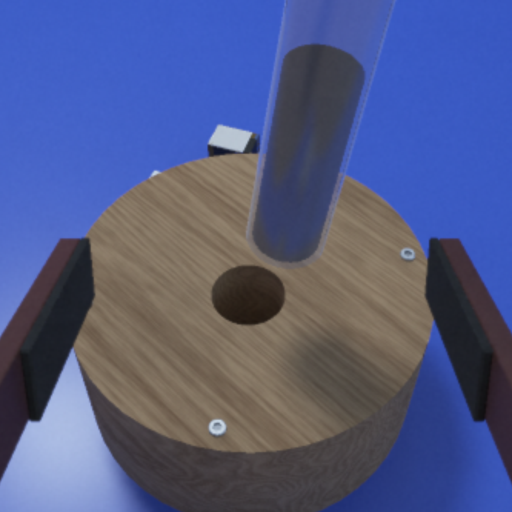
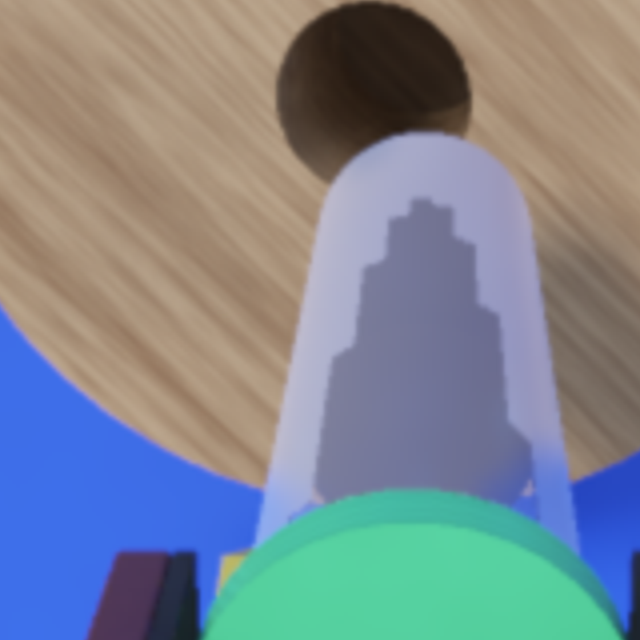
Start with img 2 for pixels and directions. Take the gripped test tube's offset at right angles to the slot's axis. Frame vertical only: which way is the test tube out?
Toward the bottom
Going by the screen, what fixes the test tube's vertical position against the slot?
Bring it higher
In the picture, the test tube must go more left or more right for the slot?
More left
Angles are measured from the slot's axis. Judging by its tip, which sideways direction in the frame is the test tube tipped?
Left
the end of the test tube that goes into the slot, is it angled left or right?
left
